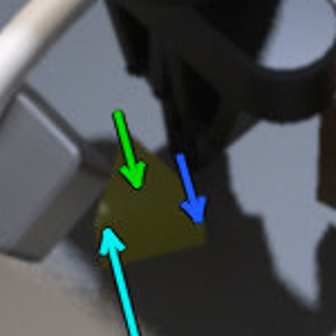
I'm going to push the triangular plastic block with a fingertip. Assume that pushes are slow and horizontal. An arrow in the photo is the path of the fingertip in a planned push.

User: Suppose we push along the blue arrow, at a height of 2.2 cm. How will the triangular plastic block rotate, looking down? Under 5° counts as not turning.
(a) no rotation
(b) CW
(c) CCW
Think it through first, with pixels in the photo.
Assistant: The push goes from (180, 156) to (198, 218).
In the photo, it goes mostly down.
The center of mass is at (143, 206). Projected to the push's height, it's at (142, 200).
The push's line passes right of the center of mass.
Pushing down, right of the center of mass, turns it clockwise.
Answer: b
